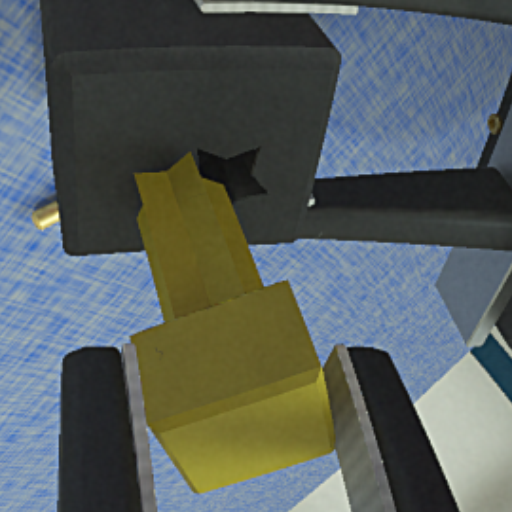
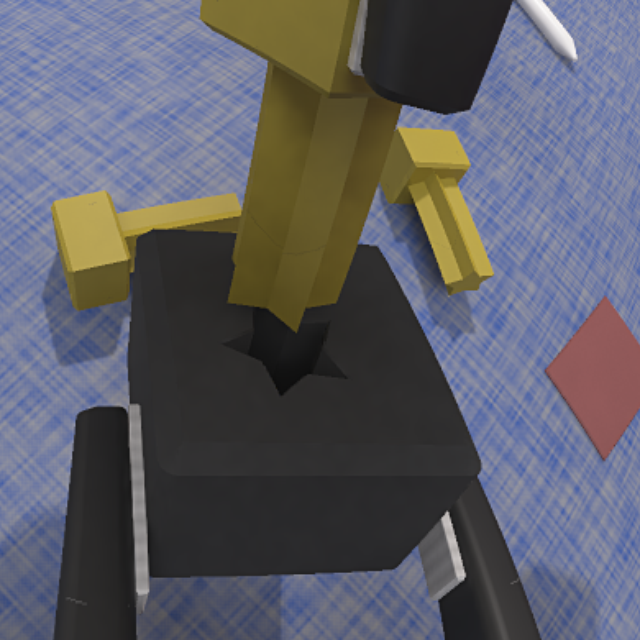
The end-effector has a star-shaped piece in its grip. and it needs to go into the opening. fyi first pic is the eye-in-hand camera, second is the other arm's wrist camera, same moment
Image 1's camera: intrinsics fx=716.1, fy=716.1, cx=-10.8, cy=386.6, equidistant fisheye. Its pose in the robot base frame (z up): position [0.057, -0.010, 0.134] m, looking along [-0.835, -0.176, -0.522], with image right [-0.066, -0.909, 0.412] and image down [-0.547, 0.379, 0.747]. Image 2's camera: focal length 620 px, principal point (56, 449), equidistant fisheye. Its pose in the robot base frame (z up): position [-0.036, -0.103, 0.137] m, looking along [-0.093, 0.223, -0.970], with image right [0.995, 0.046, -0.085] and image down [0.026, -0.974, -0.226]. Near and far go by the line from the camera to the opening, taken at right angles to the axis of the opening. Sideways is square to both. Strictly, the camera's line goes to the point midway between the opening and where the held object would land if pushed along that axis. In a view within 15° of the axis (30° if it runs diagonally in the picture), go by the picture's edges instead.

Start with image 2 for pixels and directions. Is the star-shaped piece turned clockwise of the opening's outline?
No.
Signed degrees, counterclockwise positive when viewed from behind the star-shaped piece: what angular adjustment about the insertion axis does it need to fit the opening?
-23
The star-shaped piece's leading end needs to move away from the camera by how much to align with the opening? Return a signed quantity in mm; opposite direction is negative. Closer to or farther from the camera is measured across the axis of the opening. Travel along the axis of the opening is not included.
-7.7
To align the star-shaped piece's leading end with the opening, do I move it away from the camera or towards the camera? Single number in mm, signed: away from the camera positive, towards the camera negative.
-7.7
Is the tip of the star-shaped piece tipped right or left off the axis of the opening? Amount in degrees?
left, 1°
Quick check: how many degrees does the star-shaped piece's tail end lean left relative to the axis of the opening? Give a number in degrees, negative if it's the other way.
-1
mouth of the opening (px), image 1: (223, 182)
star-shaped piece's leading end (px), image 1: (175, 191)
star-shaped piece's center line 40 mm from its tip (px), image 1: (243, 409)
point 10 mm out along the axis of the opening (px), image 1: (240, 225)
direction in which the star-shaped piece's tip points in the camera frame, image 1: [-0.04, -0.81, 0.58]
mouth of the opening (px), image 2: (288, 345)
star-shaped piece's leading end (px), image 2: (278, 289)
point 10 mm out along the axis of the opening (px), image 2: (309, 279)
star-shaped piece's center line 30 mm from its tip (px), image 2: (334, 65)
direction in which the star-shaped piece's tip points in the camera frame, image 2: [0.03, 0.57, 0.82]
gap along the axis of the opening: 1.7 mm
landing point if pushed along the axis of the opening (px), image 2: (275, 300)
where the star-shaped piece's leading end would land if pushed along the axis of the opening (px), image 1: (172, 184)
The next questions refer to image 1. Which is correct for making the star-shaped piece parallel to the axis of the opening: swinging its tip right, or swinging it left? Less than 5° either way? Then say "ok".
ok
